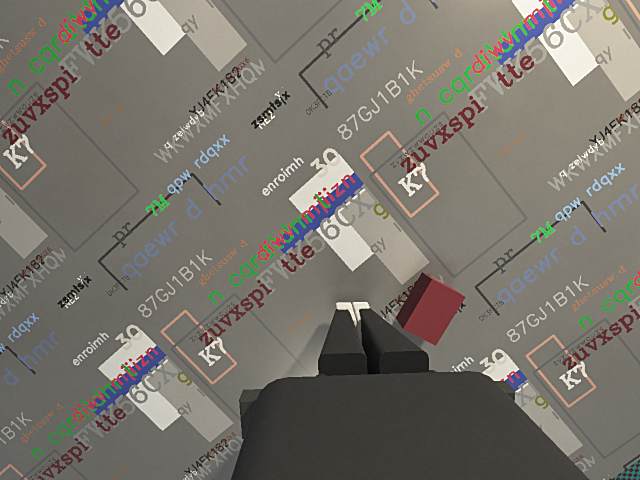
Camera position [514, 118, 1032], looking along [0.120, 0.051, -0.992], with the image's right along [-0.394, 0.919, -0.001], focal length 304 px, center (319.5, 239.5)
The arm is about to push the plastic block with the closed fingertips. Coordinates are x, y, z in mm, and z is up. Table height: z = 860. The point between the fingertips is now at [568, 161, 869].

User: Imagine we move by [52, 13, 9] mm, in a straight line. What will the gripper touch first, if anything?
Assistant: Nothing

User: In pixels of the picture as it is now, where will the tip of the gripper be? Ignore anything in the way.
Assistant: [336, 417]
